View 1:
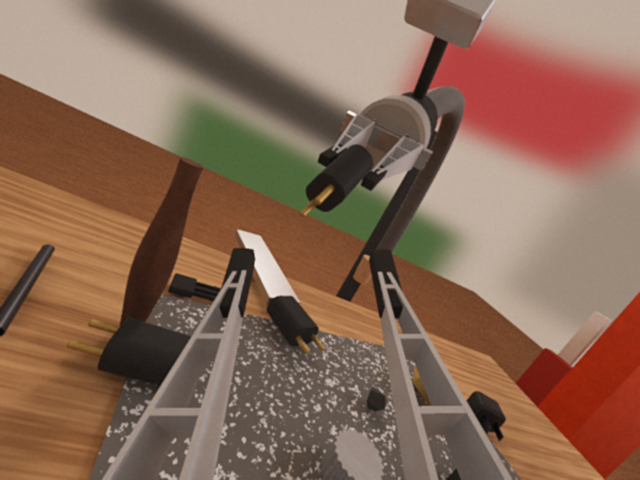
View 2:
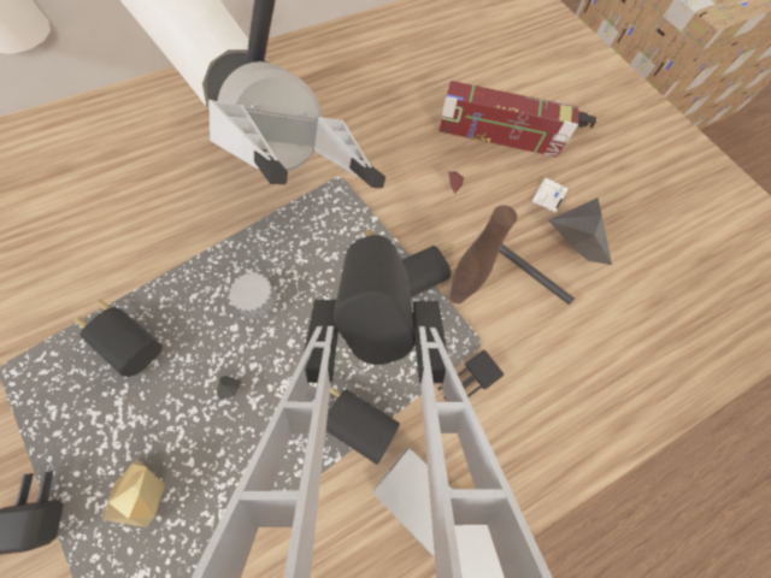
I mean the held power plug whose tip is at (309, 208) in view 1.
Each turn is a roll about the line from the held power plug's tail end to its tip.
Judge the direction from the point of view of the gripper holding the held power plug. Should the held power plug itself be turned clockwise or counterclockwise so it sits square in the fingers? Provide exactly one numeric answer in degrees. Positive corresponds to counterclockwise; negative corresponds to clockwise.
-25
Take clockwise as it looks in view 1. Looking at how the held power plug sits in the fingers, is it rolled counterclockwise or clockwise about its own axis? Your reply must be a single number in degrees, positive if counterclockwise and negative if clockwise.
-25
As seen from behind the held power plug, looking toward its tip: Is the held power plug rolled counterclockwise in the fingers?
yes
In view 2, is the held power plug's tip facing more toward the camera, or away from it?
away
